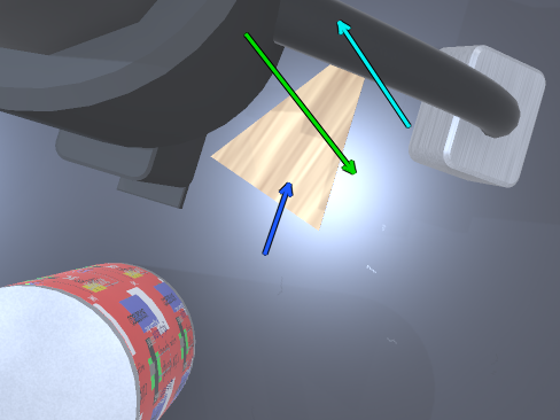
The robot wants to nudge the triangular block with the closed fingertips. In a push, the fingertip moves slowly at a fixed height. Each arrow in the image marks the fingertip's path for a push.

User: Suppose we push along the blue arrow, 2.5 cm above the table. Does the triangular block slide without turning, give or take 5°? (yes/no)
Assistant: yes
